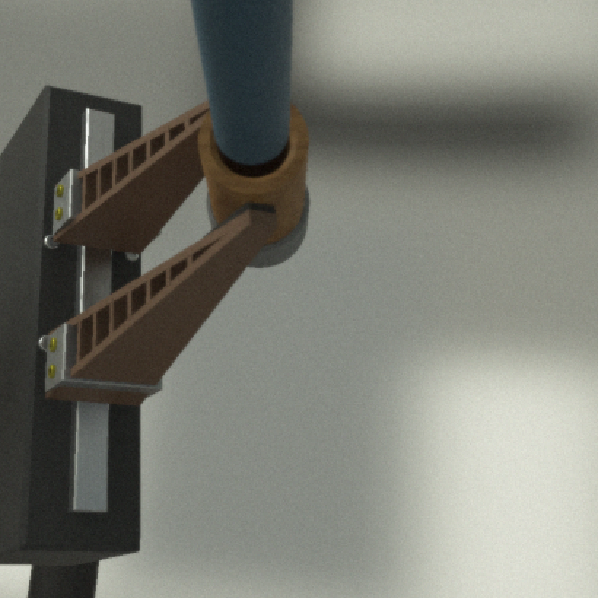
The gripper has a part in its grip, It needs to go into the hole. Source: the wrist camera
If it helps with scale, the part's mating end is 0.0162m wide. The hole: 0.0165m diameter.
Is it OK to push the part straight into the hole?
Yes. It's lined up and straight, so push it straight in.

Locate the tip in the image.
[251, 129]

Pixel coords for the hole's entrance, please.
[253, 140]

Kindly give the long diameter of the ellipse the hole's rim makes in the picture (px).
75 px

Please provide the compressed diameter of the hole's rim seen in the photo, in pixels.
69 px

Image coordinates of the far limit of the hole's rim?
[250, 106]

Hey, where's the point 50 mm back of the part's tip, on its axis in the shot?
[243, 21]

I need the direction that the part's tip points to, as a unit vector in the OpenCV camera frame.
[0.08, 0.31, 0.95]

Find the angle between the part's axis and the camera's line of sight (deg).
21 degrees

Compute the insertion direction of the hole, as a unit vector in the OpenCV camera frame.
[0.08, 0.32, 0.95]

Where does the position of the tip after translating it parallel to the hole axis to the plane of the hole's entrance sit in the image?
[252, 140]

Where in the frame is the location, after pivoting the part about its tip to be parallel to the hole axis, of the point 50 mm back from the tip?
[243, 20]
